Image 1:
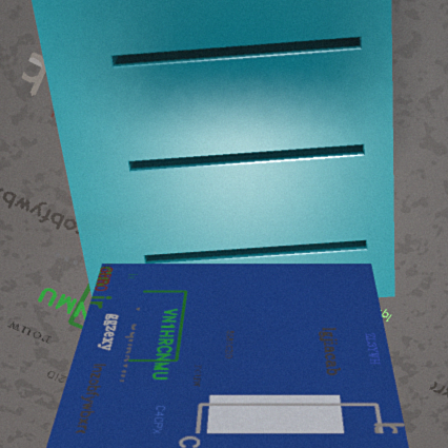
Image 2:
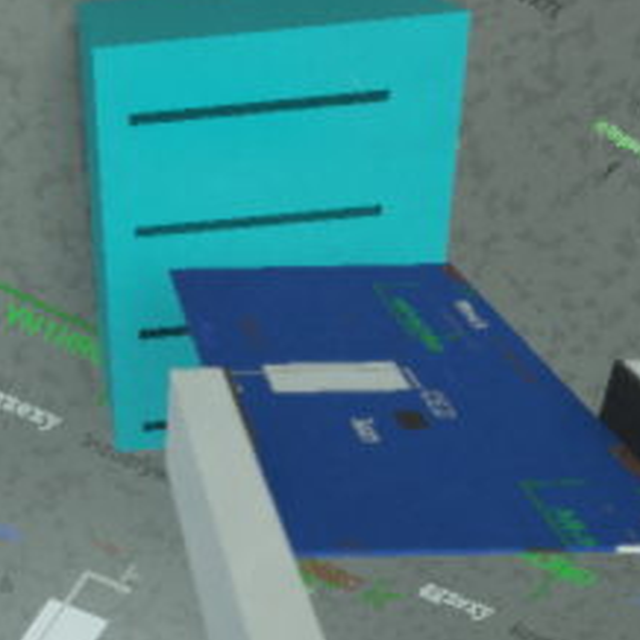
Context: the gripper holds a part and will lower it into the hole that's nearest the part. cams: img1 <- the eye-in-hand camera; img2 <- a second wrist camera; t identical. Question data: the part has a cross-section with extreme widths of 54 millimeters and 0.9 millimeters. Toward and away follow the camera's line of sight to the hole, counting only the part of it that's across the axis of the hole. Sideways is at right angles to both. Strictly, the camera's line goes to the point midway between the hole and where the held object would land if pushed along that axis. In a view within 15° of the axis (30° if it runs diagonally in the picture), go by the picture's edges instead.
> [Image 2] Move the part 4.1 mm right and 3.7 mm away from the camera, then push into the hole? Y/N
No. That move goes the wrong way. Turn the part 5° counterclockwise, as seen from its tail end. Move the part 4.1 mm left and 3.7 mm away from the camera. Then slide it straight in.
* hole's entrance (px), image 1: (246, 158)
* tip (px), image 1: (236, 264)
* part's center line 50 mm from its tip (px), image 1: (227, 447)
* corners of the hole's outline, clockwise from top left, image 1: (129, 161), (363, 144), (363, 154), (130, 171)
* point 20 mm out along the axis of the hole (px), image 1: (244, 198)
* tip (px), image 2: (309, 267)
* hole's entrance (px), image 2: (257, 221)
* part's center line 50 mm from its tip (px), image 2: (394, 400)
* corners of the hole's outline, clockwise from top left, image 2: (134, 227), (382, 205), (381, 215), (134, 238)
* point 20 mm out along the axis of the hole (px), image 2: (277, 256)
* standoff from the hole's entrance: 38.1 mm
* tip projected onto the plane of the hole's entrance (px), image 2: (265, 199)
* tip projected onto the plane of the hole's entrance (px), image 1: (240, 178)
